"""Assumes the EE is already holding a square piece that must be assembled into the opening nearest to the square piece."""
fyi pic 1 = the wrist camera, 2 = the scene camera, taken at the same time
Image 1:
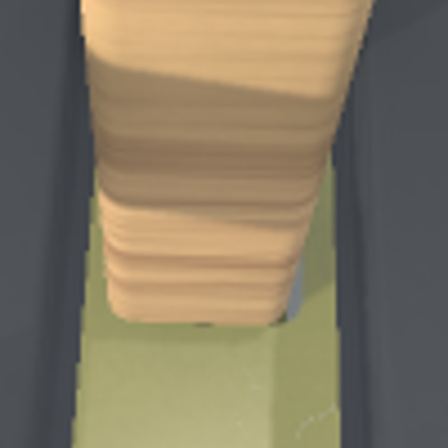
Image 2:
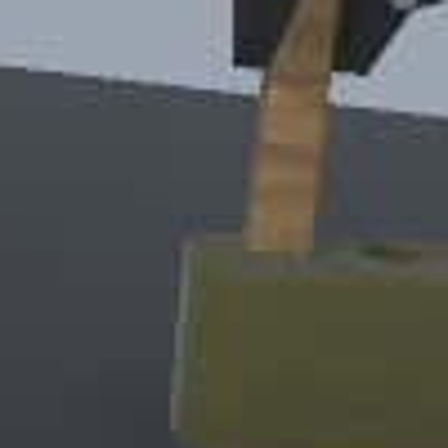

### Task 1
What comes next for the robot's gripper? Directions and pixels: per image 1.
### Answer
Move the square piece 0.9 mm right. Then slide it straight in.
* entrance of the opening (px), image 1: (212, 234)
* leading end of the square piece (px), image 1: (199, 235)
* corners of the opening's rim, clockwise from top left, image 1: (125, 144), (305, 149), (302, 326), (119, 321)
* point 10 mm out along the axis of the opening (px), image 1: (213, 200)
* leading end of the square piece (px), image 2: (277, 246)
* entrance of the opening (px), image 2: (282, 247)
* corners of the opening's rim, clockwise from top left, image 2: (246, 238), (308, 242), (318, 256), (255, 253)
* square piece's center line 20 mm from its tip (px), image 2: (288, 148)
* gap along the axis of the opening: 0.3 mm
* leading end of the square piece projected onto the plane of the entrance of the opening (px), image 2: (277, 247)
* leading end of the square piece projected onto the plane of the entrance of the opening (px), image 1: (199, 236)
